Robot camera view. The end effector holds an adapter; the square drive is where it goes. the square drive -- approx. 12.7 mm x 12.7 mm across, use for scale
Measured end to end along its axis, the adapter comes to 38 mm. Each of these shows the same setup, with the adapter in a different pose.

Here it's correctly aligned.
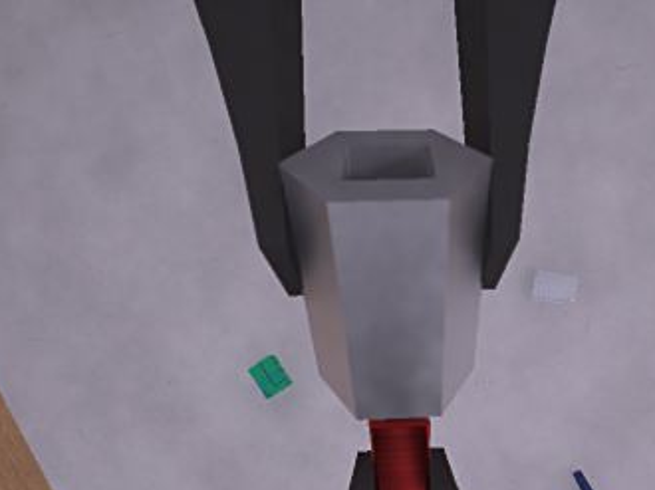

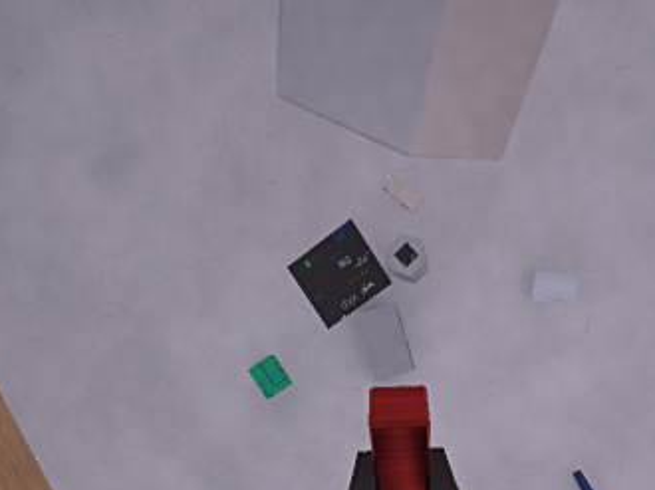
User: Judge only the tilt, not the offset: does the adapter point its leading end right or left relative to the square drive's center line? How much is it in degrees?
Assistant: Left, 17 degrees

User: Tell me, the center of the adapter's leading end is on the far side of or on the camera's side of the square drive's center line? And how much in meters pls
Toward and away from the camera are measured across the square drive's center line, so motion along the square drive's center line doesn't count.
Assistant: Camera's side, 0.005 m

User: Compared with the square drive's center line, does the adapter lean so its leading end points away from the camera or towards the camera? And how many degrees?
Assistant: Towards, 1 degree

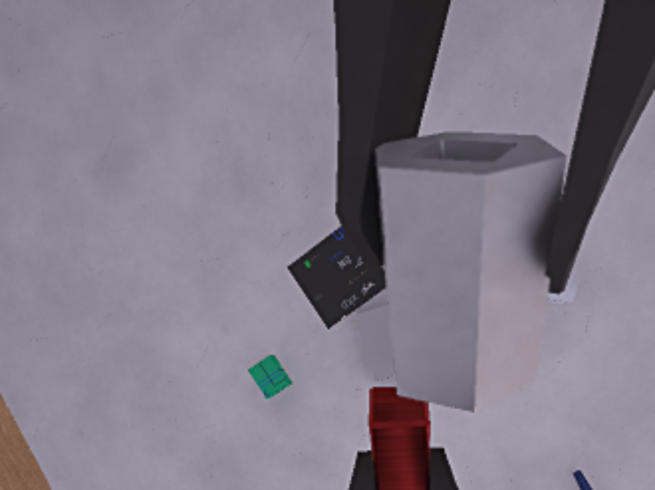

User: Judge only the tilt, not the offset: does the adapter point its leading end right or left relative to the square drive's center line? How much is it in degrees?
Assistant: Right, 2 degrees

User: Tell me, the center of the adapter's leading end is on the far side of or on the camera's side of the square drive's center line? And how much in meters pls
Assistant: Far side, 0.002 m

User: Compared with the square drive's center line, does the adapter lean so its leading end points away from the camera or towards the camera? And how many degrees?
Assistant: Towards, 7 degrees

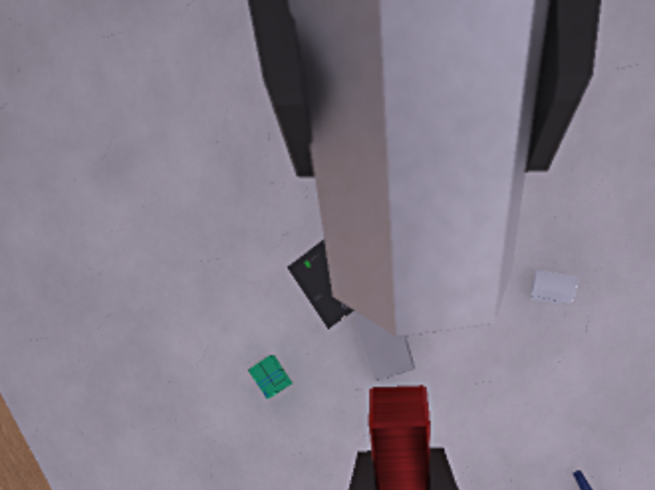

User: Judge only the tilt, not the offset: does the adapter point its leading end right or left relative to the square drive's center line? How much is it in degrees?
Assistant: 0 degrees

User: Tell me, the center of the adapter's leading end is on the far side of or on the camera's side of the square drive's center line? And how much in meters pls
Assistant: Camera's side, 0.002 m

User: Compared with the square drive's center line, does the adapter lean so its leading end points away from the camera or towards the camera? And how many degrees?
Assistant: 0 degrees

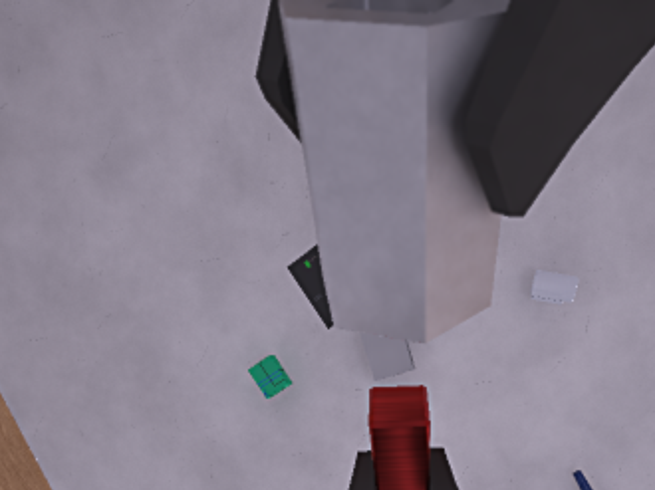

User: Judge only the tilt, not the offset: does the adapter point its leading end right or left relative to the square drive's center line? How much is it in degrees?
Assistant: 0 degrees

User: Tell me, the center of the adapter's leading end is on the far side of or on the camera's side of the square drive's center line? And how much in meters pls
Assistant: Far side, 0.001 m

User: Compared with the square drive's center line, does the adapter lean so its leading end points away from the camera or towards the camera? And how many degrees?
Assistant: 0 degrees

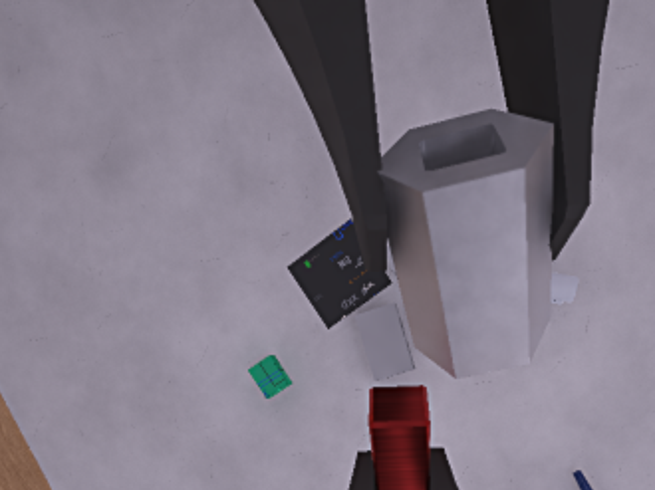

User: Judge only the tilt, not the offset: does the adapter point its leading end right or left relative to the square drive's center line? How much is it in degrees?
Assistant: Right, 10 degrees

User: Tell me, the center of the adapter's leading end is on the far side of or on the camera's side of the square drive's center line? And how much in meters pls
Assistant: Far side, 0.017 m

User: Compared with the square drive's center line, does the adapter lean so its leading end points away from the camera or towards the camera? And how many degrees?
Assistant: Away, 3 degrees

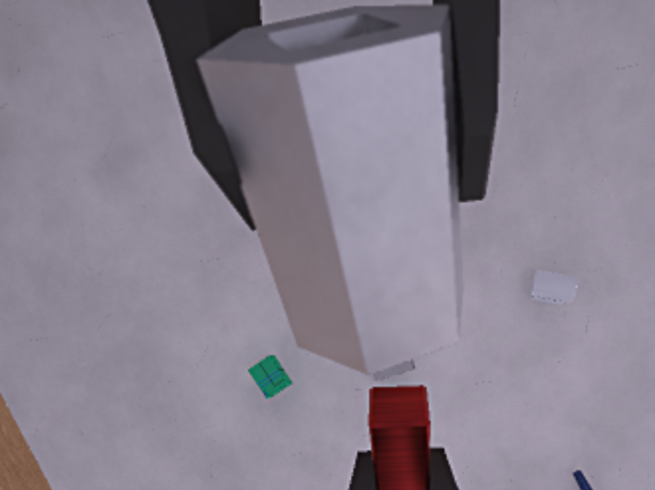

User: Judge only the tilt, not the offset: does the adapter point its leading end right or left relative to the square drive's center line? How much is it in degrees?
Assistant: Right, 6 degrees

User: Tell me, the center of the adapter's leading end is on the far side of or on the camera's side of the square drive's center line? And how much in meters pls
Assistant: Camera's side, 0.004 m

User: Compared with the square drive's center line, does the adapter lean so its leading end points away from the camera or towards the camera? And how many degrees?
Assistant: Towards, 1 degree

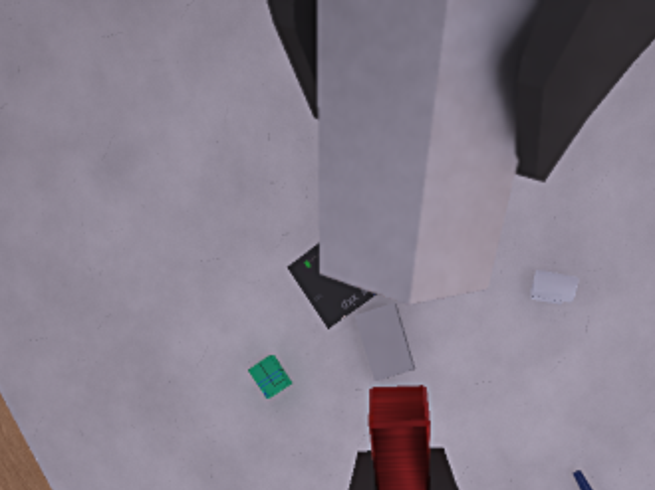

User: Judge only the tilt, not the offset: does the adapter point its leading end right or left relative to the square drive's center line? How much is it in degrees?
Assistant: Left, 8 degrees

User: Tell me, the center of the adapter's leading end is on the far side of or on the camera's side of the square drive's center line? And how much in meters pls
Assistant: Far side, 0.001 m

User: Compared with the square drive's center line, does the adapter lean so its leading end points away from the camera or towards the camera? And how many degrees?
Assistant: Towards, 5 degrees
